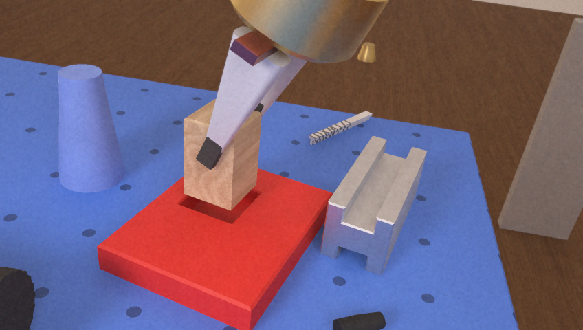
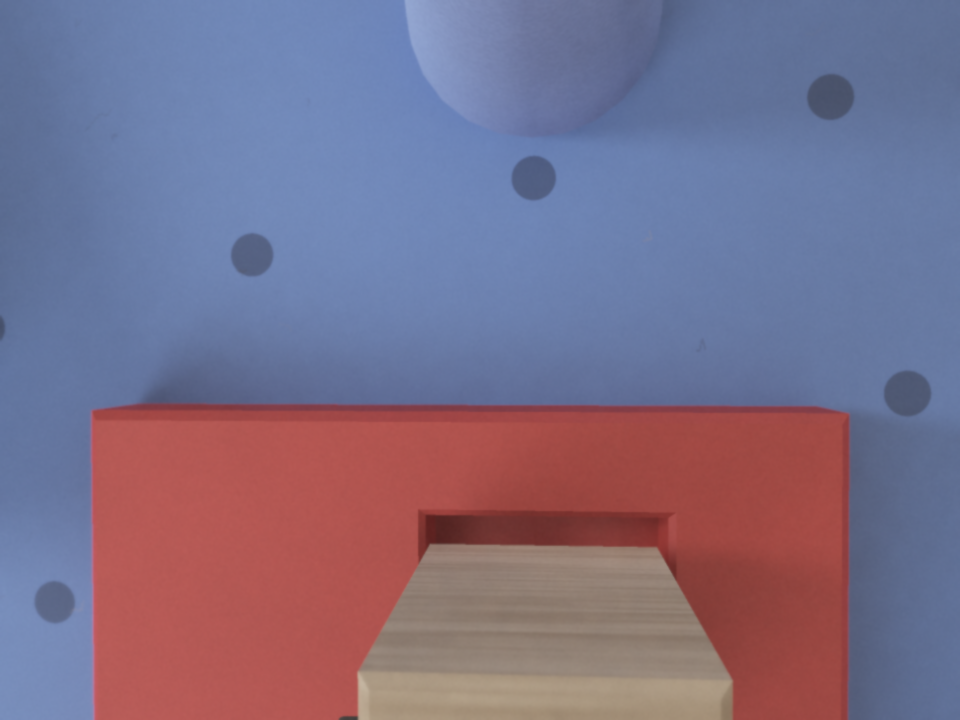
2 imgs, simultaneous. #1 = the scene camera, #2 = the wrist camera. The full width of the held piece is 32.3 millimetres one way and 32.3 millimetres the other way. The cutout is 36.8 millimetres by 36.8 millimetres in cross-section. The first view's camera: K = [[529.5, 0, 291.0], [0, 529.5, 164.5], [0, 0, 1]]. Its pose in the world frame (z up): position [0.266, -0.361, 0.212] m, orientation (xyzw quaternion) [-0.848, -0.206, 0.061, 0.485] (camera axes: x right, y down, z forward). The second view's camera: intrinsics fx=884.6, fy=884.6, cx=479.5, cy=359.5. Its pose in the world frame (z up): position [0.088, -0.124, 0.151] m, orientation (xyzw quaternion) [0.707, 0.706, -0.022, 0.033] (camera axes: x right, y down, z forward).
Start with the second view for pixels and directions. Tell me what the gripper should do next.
It's lined up and straight, so guide it straight in.
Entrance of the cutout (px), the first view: (220,197)
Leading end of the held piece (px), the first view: (221,190)
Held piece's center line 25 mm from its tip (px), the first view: (222,155)
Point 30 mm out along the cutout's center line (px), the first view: (221,156)
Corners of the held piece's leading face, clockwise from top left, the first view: (186,194), (212,172), (253,186), (230,210)
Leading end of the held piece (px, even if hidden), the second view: (542,655)
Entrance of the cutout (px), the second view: (545,639)
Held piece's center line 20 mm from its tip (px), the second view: (542,712)
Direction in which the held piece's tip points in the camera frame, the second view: [0.07, -0.02, 1.00]
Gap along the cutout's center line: 5.9 mm
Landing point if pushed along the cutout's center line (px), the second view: (542,641)
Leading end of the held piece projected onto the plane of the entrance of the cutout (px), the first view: (220,198)
